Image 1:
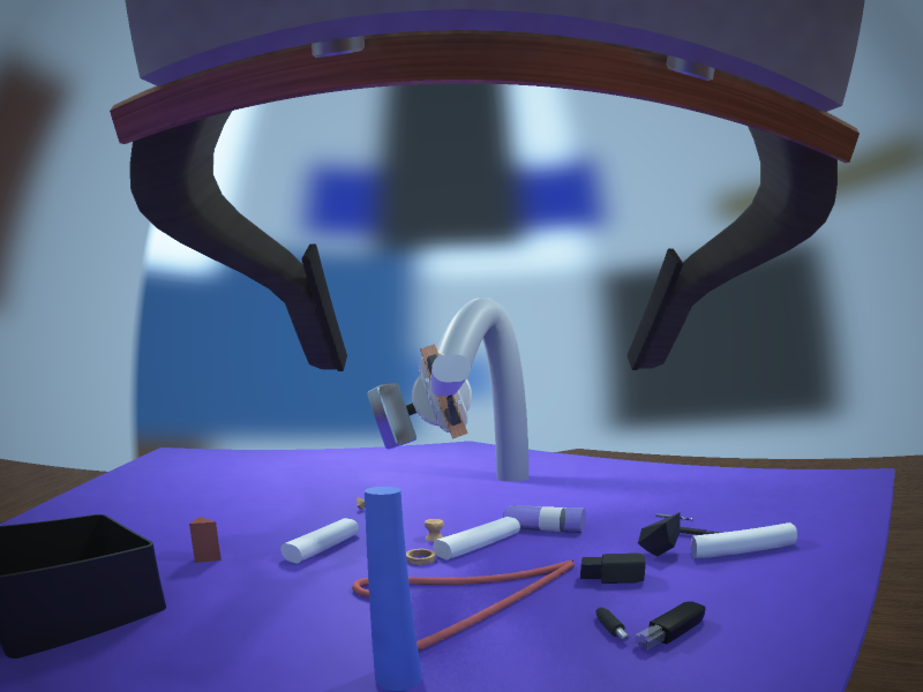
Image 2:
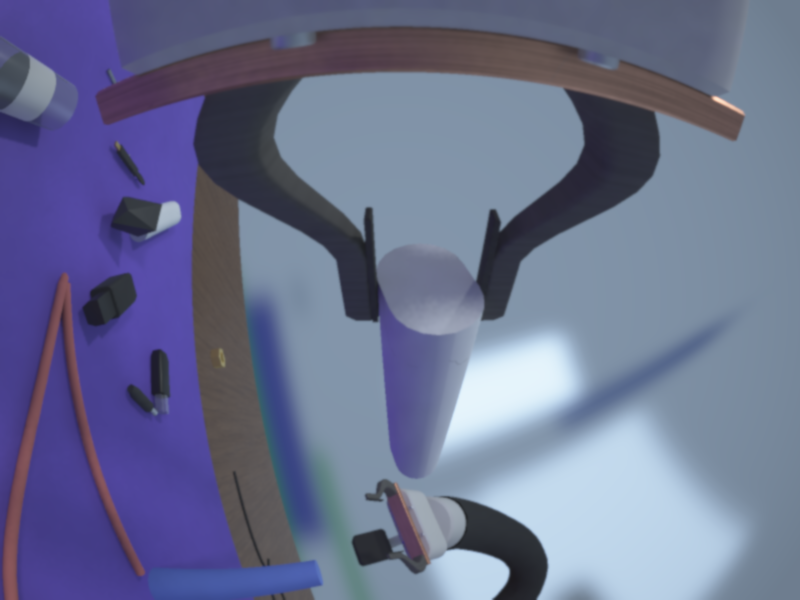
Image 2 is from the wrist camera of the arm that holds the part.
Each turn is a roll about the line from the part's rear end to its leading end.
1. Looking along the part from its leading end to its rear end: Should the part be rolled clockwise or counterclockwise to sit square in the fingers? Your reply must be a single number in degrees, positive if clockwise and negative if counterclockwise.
-18
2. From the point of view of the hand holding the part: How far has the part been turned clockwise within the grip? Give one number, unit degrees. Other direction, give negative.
-18
